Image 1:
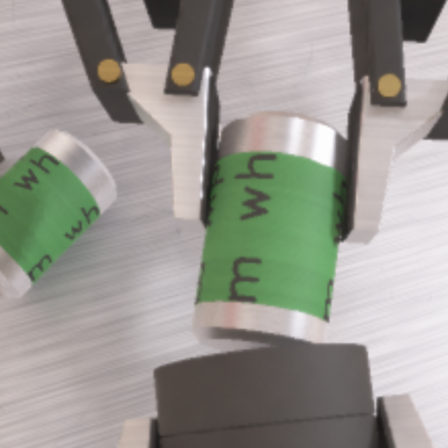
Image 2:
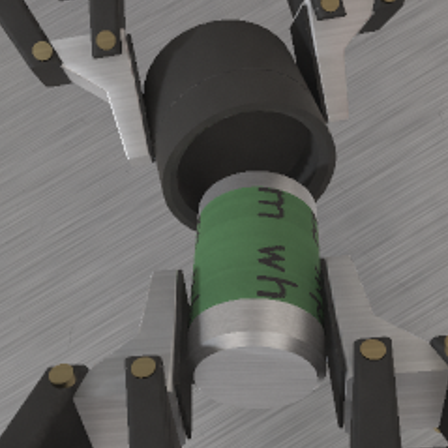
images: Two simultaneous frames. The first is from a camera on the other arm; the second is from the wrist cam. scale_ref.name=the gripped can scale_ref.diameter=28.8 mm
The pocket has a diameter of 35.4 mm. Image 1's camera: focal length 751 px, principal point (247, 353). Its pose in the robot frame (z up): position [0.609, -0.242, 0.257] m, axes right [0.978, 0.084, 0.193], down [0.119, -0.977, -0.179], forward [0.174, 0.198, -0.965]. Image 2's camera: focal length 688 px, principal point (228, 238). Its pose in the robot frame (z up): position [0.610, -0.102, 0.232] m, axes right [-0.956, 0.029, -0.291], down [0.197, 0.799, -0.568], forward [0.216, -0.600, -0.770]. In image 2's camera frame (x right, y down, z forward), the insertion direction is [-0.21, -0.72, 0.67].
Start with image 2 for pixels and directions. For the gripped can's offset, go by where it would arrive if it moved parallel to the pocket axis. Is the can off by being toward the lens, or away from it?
Away from the lens, 8.0 mm.
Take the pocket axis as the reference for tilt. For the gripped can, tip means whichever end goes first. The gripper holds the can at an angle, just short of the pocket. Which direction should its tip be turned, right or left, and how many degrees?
Left, 14 degrees
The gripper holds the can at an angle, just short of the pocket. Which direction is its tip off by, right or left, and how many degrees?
Right, 14 degrees
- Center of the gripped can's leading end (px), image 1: (256, 350)
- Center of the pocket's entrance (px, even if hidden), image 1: (260, 360)
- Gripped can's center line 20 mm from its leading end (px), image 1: (269, 258)
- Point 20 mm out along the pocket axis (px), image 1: (249, 263)
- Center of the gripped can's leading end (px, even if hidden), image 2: (257, 208)
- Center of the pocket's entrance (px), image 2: (250, 176)
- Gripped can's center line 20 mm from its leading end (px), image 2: (256, 271)
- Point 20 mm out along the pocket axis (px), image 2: (271, 235)
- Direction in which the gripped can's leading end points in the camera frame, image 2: [0.04, -0.75, 0.66]
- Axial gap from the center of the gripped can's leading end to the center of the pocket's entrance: 3.2 mm
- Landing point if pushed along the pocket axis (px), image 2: (254, 199)
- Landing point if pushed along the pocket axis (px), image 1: (258, 364)
